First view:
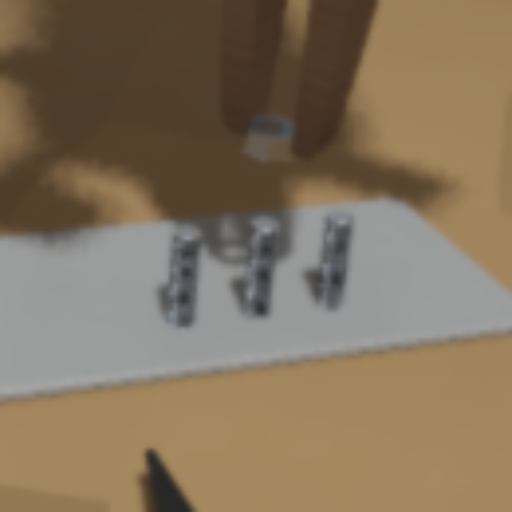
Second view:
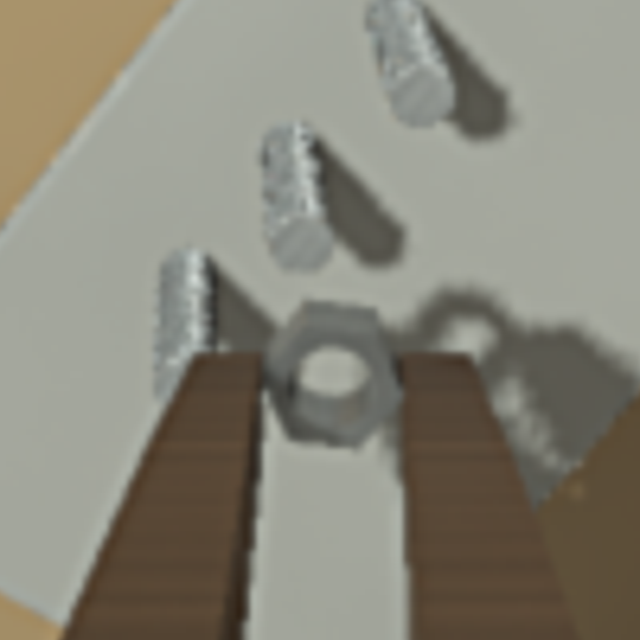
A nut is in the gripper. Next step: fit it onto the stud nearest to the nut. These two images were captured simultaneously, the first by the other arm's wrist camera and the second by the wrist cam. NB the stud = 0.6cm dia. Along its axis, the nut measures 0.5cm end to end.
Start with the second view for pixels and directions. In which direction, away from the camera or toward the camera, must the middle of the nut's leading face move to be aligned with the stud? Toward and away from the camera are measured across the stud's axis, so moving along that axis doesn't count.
toward
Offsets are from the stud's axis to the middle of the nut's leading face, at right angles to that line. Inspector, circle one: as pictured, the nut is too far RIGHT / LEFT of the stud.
Right
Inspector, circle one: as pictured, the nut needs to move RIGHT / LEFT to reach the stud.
Left
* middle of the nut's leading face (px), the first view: (270, 150)
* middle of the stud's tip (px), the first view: (265, 223)
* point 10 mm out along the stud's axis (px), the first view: (269, 177)
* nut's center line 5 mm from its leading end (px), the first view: (274, 128)
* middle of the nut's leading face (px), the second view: (332, 357)
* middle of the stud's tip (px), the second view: (301, 244)
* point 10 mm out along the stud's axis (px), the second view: (309, 302)
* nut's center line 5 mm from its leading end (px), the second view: (331, 388)
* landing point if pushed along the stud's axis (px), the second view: (319, 268)
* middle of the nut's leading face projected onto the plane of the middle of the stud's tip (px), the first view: (263, 217)
